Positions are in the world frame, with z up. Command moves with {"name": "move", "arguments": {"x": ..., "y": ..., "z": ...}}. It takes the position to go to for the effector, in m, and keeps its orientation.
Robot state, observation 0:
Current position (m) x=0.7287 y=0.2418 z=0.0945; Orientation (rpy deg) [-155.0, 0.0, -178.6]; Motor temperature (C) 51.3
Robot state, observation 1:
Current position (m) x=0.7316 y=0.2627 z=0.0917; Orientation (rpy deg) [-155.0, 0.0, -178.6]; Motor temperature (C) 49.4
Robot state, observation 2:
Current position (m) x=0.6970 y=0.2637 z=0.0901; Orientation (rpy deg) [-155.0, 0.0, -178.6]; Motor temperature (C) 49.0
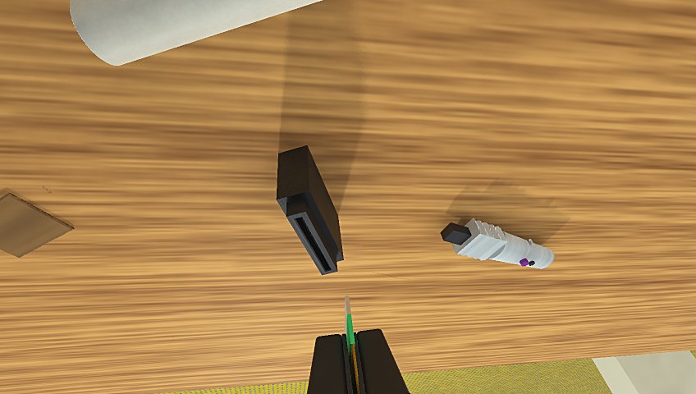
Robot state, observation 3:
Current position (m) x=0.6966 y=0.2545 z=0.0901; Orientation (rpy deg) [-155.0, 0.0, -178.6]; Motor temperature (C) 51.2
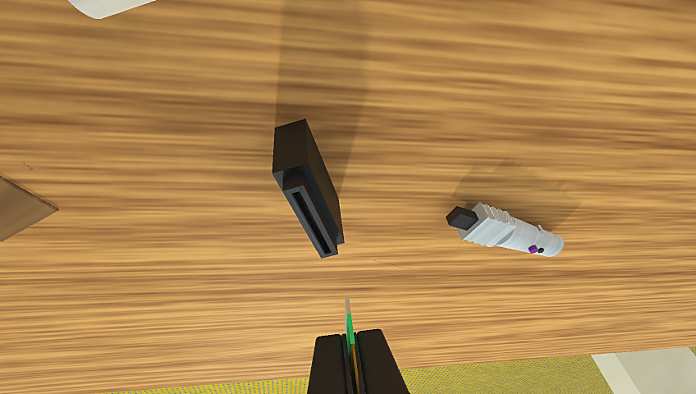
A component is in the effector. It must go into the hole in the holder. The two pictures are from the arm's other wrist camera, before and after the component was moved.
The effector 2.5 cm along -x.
{"name": "move", "arguments": {"x": 0.6716, "y": 0.2545, "z": 0.0901}}
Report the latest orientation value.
[-155.0, 0.0, -178.6]
